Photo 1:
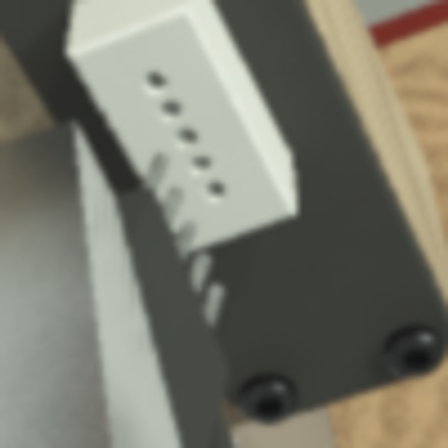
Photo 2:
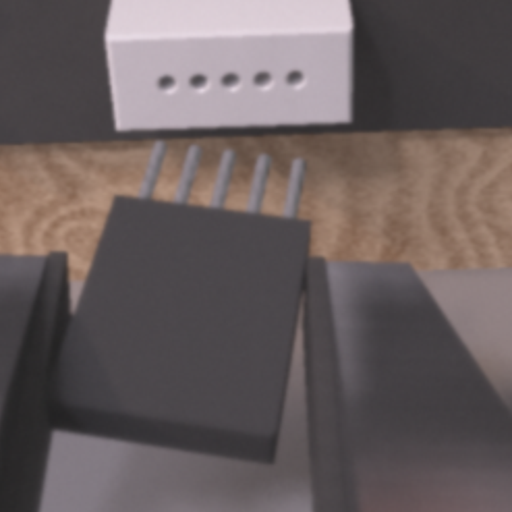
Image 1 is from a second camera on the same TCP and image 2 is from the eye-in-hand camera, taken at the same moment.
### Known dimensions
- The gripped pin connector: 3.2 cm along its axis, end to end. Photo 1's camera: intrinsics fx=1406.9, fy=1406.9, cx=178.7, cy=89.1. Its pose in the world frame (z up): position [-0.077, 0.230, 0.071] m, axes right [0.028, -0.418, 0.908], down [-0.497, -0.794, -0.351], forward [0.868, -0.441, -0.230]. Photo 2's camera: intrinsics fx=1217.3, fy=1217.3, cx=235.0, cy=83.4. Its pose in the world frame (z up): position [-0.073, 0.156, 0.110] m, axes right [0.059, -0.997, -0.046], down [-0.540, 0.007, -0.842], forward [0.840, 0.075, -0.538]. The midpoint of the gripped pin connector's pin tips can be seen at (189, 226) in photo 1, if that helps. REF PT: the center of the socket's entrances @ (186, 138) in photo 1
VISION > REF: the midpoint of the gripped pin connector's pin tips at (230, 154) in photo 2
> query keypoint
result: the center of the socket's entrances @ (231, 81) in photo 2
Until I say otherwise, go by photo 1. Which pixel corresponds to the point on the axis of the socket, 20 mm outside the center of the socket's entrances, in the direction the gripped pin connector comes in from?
(186, 272)

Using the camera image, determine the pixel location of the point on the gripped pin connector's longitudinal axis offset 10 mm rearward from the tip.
(166, 291)

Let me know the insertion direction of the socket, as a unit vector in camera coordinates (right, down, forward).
[0.01, -0.54, 0.84]

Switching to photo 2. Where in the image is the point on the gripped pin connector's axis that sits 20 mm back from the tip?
(189, 312)

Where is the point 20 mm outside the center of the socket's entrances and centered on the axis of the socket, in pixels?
(229, 194)

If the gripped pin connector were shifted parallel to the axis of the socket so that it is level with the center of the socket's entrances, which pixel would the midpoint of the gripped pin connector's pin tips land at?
(231, 79)

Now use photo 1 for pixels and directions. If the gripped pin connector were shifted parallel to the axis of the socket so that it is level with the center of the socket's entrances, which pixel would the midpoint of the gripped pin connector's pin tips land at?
(188, 137)

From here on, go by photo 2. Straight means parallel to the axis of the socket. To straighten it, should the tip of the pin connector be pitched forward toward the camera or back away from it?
The tip should be pitched back away from the camera.

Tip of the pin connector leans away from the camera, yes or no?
No

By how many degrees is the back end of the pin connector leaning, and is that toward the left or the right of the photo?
9°, toward the left.

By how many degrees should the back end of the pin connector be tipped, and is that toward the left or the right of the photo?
9°, toward the right.

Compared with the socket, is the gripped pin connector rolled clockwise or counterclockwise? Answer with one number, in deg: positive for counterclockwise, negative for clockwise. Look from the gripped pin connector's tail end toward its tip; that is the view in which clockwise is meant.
-4
